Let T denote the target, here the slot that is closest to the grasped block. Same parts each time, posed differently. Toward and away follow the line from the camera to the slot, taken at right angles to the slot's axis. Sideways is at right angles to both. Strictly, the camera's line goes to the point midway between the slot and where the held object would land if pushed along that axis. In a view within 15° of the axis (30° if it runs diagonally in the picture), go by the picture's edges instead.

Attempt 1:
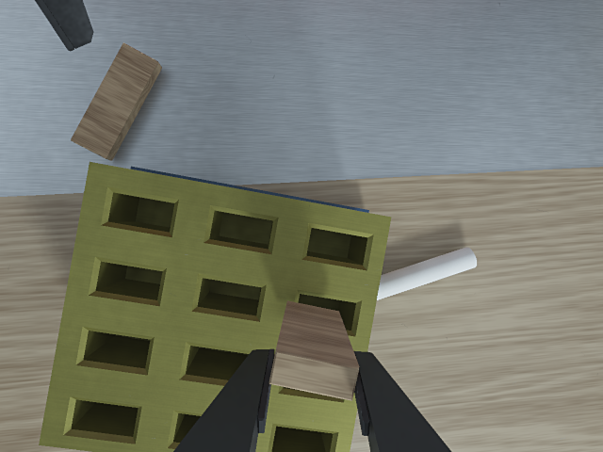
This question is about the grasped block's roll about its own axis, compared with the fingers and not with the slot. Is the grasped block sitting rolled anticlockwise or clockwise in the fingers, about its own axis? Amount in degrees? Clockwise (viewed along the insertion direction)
Clockwise, 10 degrees
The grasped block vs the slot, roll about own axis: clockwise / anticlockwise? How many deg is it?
Clockwise, 1 degree
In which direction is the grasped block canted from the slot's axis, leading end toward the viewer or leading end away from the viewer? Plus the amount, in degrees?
Away, 3 degrees
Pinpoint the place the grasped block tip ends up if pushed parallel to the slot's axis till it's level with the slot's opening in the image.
(309, 313)
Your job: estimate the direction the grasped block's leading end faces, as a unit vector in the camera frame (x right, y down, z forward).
[0.01, -0.01, 1.00]

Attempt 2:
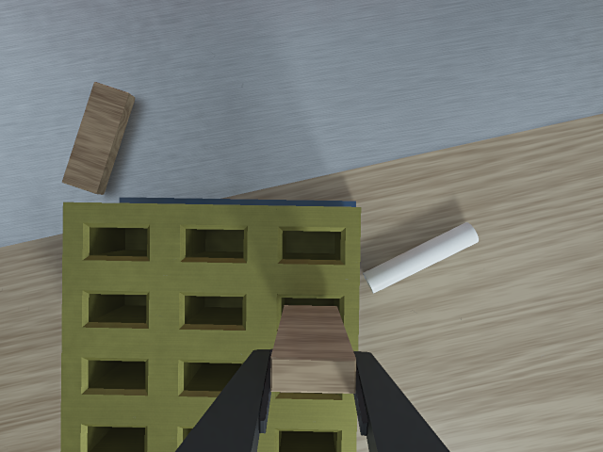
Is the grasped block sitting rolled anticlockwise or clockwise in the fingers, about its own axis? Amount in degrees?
0 degrees
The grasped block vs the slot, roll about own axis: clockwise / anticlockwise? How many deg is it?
0 degrees
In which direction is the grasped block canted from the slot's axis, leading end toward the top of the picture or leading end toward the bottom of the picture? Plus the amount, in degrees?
0 degrees
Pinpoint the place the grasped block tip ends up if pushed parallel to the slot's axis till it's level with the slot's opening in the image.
(310, 313)
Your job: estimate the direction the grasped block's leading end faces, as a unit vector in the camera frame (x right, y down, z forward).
[0.01, -0.01, 1.00]

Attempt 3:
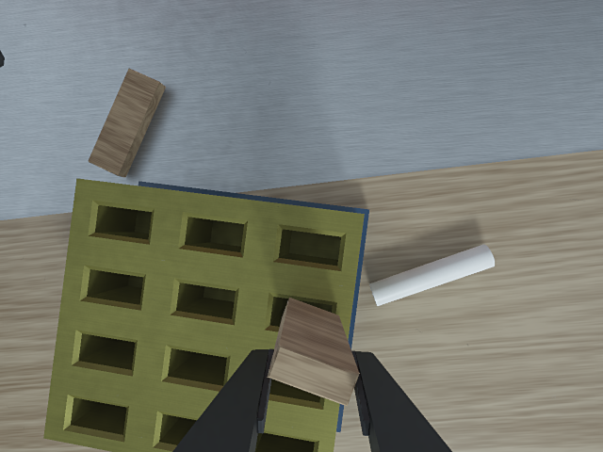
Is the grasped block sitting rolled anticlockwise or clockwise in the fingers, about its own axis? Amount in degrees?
Clockwise, 19 degrees
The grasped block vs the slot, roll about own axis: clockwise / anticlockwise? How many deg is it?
Clockwise, 13 degrees
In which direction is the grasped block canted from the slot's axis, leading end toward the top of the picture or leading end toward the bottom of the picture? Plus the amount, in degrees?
Up, 1 degree
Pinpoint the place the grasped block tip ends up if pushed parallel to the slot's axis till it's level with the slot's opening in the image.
(310, 315)
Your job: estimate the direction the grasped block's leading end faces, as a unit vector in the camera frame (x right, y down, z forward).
[0.01, -0.01, 1.00]

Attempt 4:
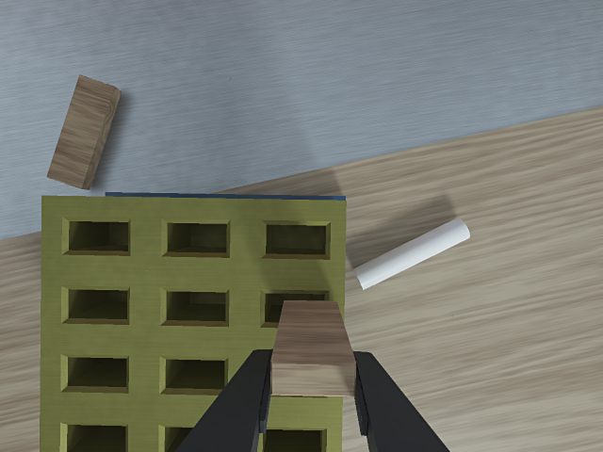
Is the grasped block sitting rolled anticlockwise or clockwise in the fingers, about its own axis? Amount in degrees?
0 degrees
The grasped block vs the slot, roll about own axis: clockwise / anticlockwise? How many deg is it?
0 degrees
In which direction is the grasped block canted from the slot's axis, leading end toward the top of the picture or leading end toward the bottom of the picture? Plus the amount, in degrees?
Up, 3 degrees
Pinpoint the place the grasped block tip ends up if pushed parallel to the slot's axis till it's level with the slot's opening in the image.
(310, 310)
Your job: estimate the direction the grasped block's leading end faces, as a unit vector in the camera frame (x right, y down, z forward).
[0.01, -0.06, 1.00]

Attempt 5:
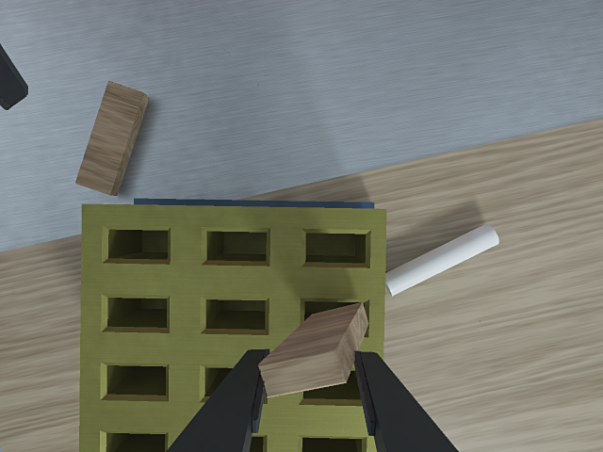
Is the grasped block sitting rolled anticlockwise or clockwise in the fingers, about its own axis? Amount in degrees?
Anticlockwise, 17 degrees
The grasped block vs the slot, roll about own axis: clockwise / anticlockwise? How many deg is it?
Anticlockwise, 17 degrees
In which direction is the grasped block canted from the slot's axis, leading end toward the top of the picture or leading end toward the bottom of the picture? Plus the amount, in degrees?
Down, 1 degree
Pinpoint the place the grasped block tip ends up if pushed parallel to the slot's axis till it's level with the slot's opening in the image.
(339, 317)
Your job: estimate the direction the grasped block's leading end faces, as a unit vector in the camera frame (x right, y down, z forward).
[0.25, 0.00, 0.97]

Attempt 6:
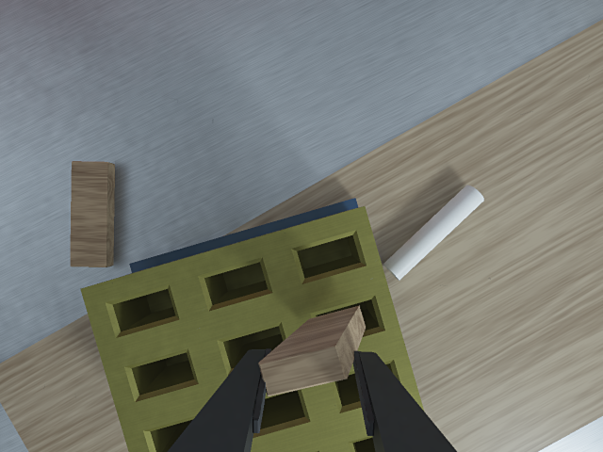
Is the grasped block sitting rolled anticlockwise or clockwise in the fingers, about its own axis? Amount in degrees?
Anticlockwise, 18 degrees
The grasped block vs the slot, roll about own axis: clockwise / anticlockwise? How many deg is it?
Anticlockwise, 1 degree
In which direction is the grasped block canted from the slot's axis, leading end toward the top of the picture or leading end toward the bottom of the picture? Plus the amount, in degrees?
Down, 3 degrees
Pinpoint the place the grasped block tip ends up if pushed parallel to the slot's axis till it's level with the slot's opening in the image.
(335, 318)
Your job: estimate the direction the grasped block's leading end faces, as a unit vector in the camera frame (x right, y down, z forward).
[0.23, 0.04, 0.97]

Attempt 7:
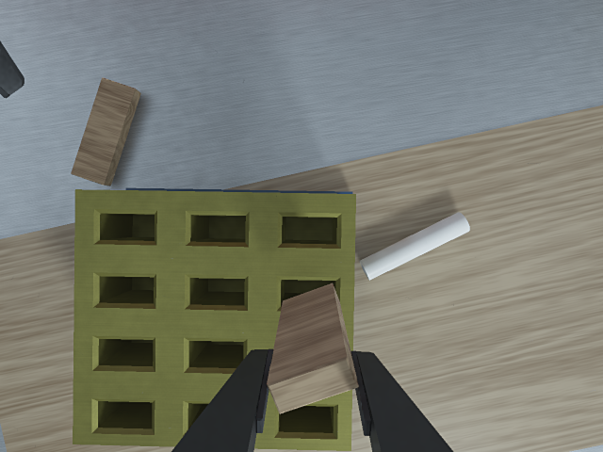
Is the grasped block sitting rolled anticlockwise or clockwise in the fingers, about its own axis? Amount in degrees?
Anticlockwise, 22 degrees
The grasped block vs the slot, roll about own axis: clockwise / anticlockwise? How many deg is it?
Anticlockwise, 22 degrees
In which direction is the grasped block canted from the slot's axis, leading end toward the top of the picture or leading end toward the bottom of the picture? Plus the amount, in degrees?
Up, 8 degrees
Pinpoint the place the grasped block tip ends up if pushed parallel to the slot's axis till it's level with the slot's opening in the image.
(310, 294)
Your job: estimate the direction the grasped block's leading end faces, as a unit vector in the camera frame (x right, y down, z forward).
[0.02, -0.16, 0.99]

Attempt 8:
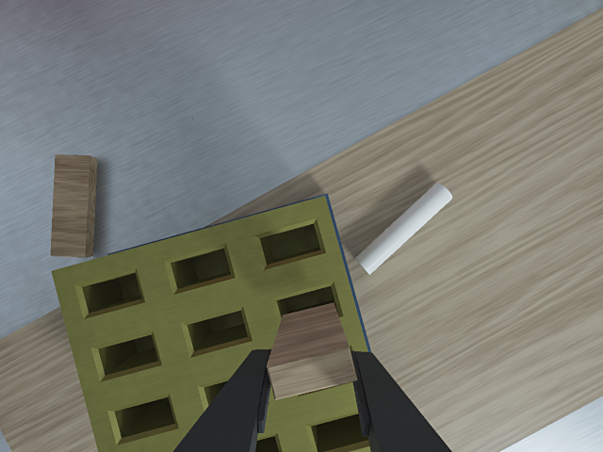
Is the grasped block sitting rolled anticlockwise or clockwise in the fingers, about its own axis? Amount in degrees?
Anticlockwise, 15 degrees
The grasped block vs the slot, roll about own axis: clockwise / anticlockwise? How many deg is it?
Clockwise, 1 degree
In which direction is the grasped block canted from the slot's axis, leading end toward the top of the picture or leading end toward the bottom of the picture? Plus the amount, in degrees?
0 degrees
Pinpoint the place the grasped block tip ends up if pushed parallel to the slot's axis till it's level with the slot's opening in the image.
(310, 313)
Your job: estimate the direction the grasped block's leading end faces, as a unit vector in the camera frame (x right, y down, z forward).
[0.02, 0.02, 1.00]
